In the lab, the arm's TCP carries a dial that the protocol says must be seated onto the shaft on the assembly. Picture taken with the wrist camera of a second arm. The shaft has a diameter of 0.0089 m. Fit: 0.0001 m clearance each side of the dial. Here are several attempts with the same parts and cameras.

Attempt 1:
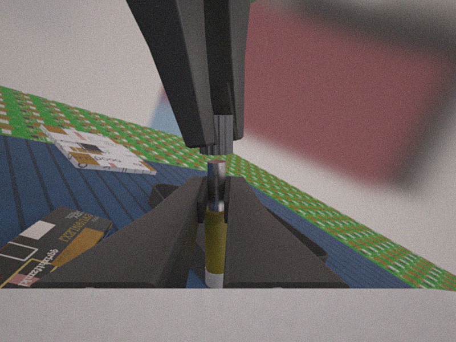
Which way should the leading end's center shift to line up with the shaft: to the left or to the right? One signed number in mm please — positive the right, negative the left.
0.0

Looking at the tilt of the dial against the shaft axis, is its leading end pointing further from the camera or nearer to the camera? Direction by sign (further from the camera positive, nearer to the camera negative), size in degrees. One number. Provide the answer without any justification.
0

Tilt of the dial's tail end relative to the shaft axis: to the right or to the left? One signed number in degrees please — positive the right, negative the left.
0

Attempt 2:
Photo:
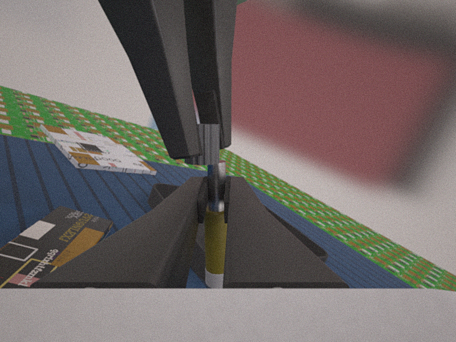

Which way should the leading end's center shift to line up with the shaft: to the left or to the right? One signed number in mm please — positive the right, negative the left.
6.8

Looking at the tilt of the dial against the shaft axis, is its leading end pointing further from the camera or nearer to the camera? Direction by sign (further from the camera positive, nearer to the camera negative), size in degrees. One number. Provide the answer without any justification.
-2

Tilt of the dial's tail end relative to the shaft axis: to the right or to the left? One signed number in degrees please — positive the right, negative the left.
1

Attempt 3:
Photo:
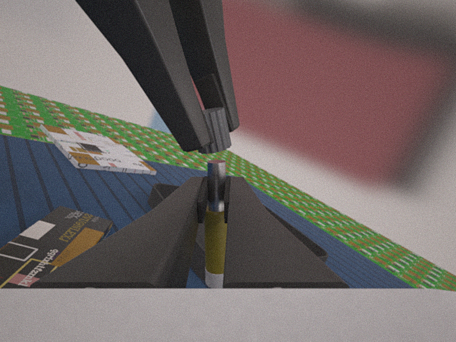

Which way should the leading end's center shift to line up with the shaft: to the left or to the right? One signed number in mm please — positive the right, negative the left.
0.6

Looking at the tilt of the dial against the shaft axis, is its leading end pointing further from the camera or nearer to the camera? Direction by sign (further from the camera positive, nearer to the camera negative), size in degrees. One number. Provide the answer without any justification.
7

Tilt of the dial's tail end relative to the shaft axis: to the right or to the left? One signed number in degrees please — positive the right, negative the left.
-11

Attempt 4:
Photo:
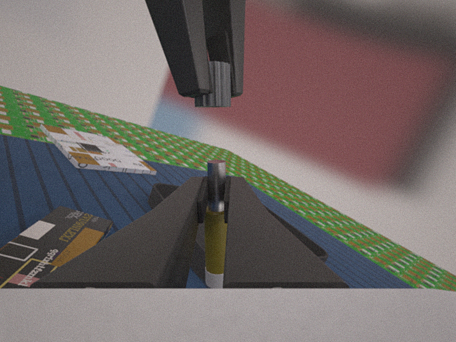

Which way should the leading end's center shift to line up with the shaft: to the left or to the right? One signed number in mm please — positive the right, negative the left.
1.2

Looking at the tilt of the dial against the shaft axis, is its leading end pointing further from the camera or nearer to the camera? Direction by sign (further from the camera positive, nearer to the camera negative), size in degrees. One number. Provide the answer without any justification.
-2

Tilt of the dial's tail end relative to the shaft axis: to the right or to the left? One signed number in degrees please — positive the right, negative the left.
-1

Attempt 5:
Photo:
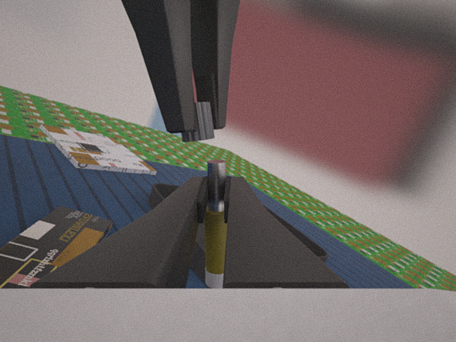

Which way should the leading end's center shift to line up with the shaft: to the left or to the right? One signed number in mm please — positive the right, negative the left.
8.4

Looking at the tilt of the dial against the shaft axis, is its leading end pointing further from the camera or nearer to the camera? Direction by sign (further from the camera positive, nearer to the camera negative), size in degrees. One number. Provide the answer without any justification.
-4

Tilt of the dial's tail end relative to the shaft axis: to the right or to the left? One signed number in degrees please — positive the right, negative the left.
-7

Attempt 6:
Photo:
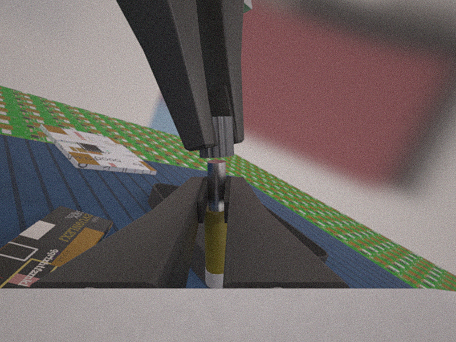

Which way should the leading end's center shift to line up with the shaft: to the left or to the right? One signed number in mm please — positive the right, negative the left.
-0.3

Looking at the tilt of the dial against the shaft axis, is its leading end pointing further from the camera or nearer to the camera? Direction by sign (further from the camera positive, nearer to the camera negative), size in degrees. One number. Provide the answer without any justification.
-5

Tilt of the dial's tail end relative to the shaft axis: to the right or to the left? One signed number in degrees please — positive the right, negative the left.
-3
